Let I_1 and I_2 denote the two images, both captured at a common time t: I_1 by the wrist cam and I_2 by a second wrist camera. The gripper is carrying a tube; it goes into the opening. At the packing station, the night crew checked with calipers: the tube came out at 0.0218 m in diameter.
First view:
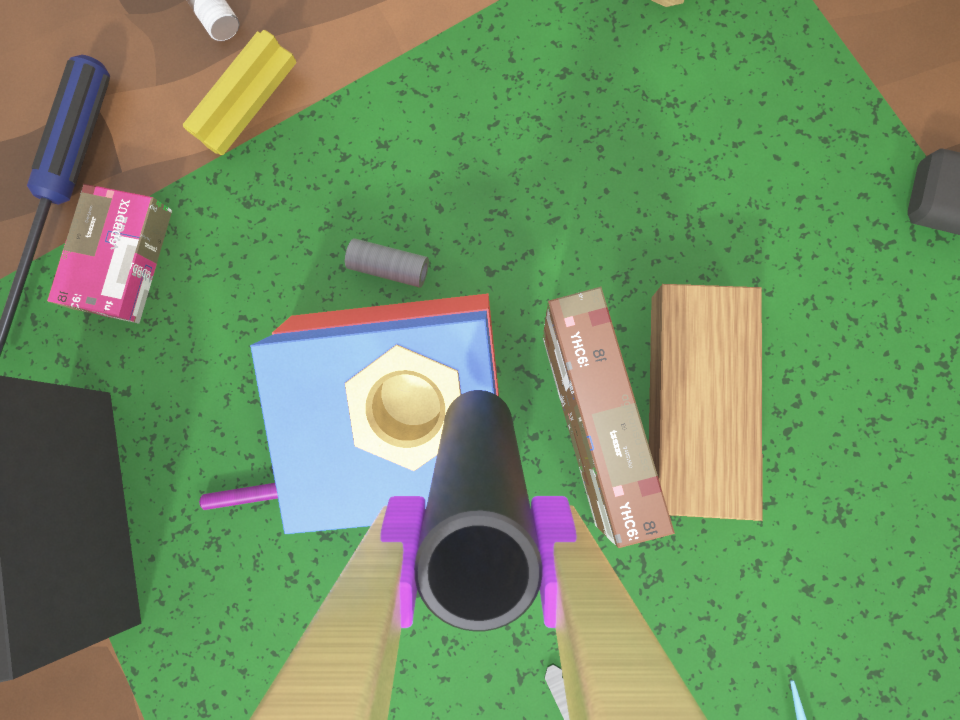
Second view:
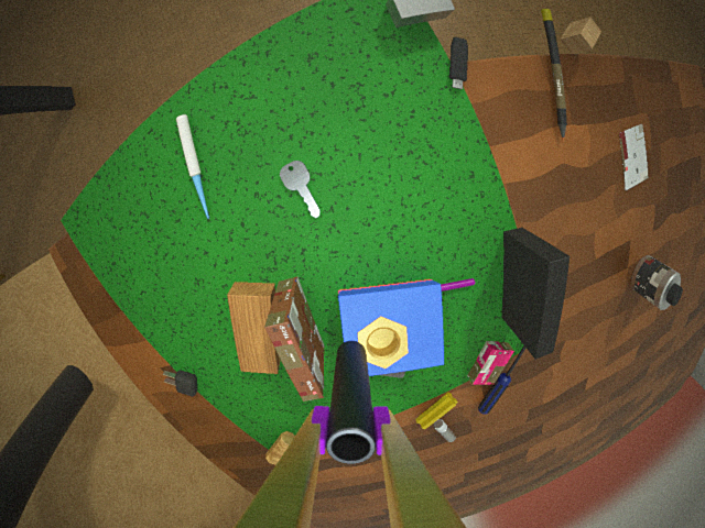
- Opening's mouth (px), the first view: (405, 409)
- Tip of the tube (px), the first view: (478, 423)
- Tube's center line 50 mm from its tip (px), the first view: (478, 473)
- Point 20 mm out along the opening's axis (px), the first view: (396, 426)
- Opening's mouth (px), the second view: (383, 343)
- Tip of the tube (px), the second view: (351, 353)
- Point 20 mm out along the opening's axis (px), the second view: (386, 352)
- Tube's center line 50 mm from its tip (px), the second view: (351, 387)
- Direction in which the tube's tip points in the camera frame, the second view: [0.00, -0.12, 0.99]
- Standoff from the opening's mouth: 19.6 mm
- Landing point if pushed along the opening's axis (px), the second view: (350, 345)
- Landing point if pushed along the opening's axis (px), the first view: (480, 407)
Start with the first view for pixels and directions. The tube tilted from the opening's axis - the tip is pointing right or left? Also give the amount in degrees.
Left, 1.0°
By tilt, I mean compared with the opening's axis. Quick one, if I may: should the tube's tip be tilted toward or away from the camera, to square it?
Toward
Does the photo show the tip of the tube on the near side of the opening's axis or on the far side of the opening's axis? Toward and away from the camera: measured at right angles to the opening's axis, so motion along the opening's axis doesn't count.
Near side
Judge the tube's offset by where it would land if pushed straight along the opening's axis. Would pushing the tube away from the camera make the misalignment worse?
No
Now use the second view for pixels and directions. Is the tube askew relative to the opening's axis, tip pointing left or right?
Right
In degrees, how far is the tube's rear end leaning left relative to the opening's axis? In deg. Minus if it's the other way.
2.3
